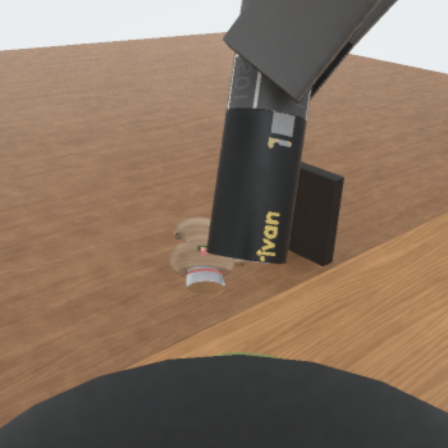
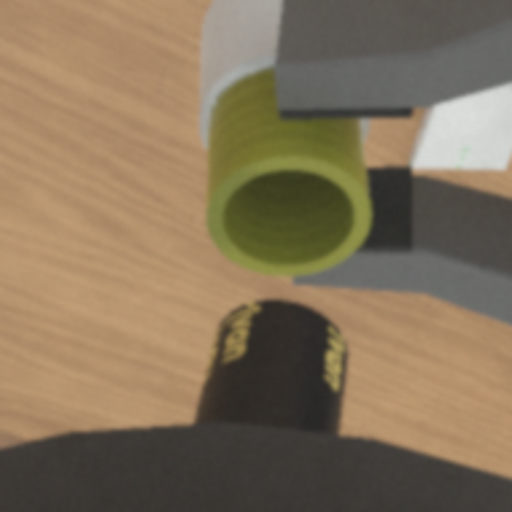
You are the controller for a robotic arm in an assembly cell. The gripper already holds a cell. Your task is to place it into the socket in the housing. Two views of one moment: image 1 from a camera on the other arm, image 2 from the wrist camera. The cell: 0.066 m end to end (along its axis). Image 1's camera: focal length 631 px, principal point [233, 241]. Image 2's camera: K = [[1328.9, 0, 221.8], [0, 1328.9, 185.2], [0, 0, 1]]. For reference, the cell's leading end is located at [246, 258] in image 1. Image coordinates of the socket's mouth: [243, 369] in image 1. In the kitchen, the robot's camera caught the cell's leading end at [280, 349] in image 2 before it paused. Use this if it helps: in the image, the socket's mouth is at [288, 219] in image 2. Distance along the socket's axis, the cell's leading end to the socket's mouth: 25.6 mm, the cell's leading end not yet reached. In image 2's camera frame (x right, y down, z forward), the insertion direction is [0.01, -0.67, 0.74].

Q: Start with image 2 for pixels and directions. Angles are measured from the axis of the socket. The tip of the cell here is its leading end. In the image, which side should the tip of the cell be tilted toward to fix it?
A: Left
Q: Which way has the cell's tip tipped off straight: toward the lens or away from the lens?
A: Away from the lens, by 7°.
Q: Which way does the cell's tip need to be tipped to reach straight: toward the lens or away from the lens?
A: Toward the lens, by 7°.
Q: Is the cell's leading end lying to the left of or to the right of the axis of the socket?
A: Left
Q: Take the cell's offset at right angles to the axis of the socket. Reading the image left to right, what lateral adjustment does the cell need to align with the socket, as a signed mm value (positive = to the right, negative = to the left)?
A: +1.8 mm
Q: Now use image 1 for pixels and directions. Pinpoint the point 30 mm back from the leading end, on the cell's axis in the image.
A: [264, 126]
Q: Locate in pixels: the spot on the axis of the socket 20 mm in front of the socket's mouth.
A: [244, 284]
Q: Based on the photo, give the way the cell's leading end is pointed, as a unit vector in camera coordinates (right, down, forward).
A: [-0.14, 0.99, 0.02]
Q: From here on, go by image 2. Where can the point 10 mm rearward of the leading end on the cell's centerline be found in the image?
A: [271, 401]
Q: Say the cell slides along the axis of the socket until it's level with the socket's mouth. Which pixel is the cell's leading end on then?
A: [276, 218]
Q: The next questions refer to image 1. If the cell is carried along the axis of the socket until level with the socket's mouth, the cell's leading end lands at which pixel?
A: [244, 367]
